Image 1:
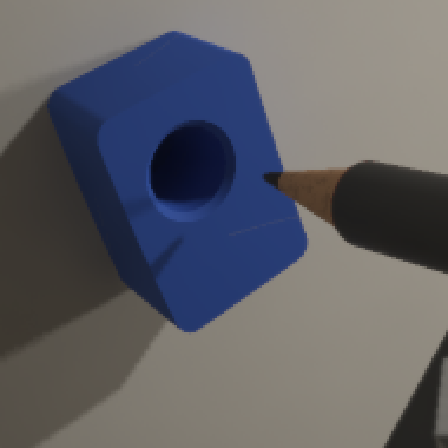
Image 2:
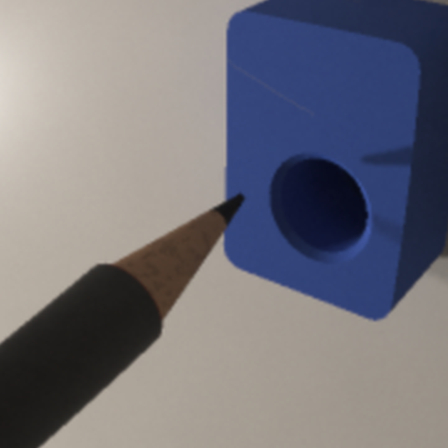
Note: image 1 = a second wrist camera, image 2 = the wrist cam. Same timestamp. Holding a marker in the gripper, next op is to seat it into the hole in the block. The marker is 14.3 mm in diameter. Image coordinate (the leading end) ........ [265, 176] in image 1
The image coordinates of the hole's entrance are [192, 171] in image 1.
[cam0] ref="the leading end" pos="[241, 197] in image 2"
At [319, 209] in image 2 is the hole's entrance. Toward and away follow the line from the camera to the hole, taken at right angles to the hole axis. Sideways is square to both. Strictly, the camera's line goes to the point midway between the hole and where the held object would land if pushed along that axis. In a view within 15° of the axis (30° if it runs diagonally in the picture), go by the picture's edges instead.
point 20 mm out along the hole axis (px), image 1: [250, 204]
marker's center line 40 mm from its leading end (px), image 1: [402, 213]
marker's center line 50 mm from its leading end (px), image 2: [35, 381]
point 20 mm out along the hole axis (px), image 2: [258, 259]
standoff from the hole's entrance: 9.8 mm
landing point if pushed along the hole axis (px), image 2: [271, 175]
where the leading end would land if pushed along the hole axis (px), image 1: [237, 162]
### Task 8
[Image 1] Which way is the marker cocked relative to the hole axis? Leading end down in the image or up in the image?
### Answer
down
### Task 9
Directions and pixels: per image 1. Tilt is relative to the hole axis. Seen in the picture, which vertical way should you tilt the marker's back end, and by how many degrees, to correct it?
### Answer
Down, 6°
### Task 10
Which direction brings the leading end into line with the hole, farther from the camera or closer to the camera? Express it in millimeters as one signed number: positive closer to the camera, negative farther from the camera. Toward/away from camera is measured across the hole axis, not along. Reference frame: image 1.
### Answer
8.6
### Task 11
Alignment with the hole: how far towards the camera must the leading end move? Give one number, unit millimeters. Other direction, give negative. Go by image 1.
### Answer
8.6
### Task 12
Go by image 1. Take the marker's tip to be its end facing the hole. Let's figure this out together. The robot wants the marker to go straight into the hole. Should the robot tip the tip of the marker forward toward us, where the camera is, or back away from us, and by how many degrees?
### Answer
Forward toward us, 7 degrees.
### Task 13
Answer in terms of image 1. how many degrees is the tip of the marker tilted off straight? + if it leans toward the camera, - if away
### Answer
-7°
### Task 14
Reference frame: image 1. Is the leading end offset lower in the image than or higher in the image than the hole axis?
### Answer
higher
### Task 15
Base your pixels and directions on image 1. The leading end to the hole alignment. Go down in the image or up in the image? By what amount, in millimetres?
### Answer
down, 5.8 mm
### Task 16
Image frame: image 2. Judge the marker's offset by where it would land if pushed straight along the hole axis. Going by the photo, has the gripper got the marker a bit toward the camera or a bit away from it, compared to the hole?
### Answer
A bit away from the camera, 4.1 mm.
